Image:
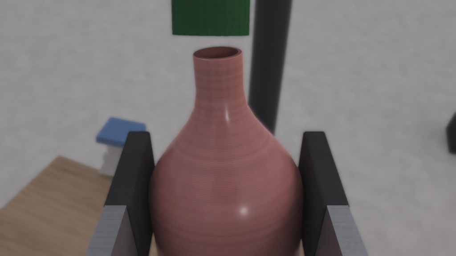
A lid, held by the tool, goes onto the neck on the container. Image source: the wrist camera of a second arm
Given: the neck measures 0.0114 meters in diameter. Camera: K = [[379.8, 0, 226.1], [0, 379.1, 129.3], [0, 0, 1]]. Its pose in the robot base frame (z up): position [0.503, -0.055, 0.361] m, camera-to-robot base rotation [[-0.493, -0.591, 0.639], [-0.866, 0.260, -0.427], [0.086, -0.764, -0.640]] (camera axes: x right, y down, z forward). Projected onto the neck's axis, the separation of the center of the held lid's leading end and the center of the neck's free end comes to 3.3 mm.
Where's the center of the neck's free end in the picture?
[217, 52]
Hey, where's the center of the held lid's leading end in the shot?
[210, 35]
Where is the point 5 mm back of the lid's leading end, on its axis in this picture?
[210, 12]
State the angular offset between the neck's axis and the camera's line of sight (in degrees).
75 deg
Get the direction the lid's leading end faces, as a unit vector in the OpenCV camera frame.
[-0.01, 0.96, 0.27]
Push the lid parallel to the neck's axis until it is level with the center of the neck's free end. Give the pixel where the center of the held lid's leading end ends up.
[211, 49]
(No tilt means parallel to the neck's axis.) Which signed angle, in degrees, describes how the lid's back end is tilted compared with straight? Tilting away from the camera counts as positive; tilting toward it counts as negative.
+11°
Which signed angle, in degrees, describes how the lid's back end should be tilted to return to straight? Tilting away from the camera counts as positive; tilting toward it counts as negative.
-11°
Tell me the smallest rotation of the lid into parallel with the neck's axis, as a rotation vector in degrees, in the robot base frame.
[-8, -8, 2]
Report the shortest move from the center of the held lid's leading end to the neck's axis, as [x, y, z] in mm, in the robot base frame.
[-3.3, 0.3, 0.9]
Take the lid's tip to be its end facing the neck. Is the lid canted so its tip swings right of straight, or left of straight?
Left
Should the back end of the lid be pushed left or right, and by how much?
Left, 4°
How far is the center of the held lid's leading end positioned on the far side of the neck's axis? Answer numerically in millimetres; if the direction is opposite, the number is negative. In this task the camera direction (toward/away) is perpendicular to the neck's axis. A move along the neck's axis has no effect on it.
3.2
